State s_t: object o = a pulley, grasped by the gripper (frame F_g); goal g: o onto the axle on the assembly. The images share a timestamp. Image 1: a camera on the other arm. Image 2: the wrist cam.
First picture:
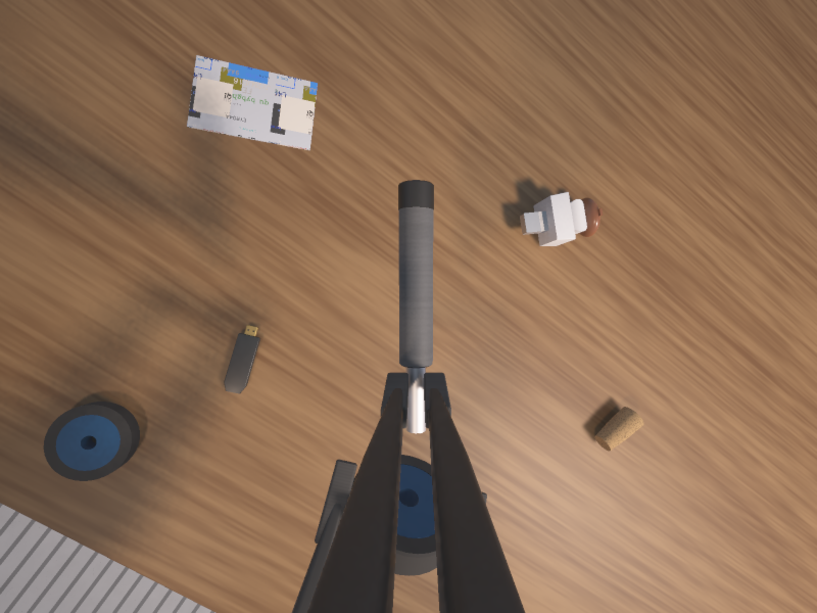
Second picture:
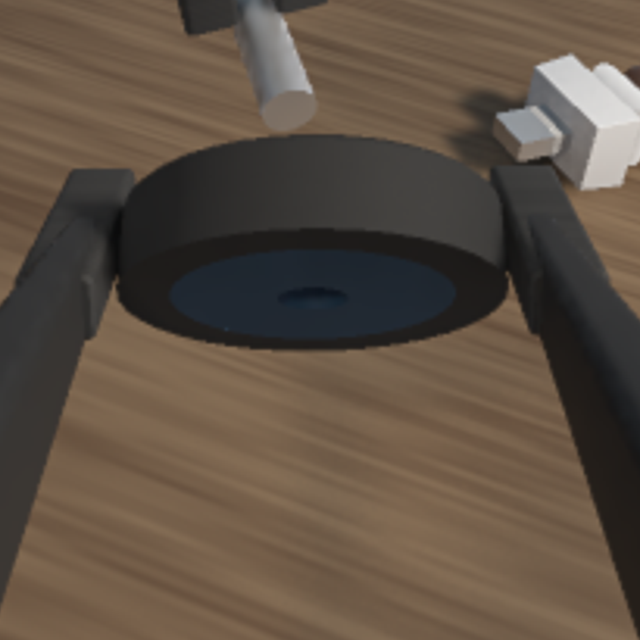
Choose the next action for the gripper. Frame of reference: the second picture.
Tilt the pulley's back end 19 deg right and 15 deg towards the camera, pivoting on its leading end. Move the pulley 1.9 mm right and 8.5 mm away from the camera. Then guide it straight on.

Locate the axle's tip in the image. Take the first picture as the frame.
(416, 429)

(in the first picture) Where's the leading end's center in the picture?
(408, 497)

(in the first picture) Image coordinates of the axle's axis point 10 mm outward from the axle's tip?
(416, 451)

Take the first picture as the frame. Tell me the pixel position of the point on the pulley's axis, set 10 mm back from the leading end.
(402, 513)

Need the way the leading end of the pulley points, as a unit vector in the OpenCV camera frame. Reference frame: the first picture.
[0.28, -0.89, -0.37]

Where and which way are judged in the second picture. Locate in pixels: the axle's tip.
(289, 110)

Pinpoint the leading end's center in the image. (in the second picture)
(312, 212)

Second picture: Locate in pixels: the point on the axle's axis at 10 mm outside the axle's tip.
(307, 158)

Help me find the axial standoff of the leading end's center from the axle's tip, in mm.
25.9 mm

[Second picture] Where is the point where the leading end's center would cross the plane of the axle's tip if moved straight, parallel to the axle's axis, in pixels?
(264, 77)

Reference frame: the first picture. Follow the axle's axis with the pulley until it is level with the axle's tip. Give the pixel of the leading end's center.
(408, 437)

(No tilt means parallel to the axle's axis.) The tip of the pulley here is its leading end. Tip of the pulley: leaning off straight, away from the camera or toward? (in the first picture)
Toward

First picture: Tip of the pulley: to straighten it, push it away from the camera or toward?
Away
